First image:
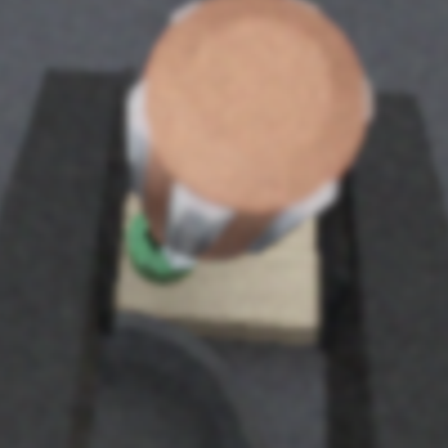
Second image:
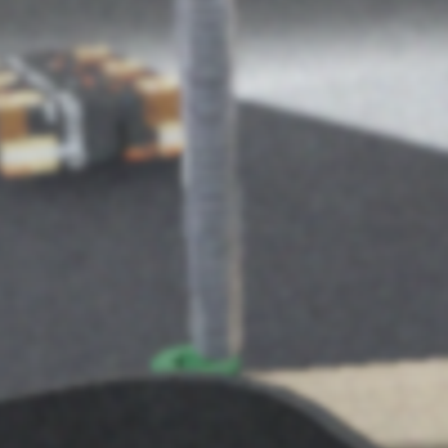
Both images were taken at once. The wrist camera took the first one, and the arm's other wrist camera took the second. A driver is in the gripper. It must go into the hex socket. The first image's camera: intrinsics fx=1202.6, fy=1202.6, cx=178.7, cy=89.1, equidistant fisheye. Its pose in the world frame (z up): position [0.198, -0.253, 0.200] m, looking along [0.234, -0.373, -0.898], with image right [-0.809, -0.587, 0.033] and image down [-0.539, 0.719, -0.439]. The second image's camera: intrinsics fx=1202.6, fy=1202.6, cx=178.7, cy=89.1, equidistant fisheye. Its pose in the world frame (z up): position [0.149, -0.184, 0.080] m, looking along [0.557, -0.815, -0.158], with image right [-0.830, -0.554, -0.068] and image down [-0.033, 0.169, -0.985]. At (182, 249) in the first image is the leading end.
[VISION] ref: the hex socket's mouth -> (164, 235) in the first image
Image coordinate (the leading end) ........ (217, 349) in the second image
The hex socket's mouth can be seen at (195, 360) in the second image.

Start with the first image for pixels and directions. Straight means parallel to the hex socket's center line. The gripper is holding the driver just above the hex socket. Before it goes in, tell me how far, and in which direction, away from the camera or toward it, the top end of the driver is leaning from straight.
12 degrees, toward the camera
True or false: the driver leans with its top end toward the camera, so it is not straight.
True
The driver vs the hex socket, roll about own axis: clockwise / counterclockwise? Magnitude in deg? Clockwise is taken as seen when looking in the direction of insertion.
Can't tell exactly from this view: probably between 15 degrees clockwise and 13 degrees counterclockwise. I'd look again from closer, or from another side.
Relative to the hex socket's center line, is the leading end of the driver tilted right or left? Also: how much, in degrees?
left, 2 degrees
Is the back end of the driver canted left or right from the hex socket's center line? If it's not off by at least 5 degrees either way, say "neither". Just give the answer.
neither
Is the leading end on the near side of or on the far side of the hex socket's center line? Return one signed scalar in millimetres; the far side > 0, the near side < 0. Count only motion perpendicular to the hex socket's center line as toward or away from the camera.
-2.9
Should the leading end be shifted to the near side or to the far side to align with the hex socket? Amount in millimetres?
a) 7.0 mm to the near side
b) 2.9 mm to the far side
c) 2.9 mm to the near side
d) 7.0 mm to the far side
b
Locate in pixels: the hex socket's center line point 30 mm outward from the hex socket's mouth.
(169, 162)
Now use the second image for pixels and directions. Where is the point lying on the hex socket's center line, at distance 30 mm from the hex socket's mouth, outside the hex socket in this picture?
(180, 137)
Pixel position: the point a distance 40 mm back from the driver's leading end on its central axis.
(207, 56)
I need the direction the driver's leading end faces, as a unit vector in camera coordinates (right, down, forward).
[0.04, 0.93, 0.37]
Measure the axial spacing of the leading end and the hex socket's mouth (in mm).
2.4 mm
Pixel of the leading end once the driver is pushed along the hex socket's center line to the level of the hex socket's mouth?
(218, 367)
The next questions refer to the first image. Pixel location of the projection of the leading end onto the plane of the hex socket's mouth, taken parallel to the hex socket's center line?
(181, 254)
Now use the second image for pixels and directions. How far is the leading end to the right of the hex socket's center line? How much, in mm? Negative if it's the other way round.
+2.9
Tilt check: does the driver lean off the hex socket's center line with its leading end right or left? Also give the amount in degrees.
left, 1 degree
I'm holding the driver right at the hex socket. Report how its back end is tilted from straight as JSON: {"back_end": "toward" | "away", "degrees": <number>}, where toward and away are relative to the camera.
{"back_end": "toward", "degrees": 13}
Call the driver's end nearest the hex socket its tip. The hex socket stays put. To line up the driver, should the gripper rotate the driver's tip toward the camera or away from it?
Rotate the tip 13° toward the camera.
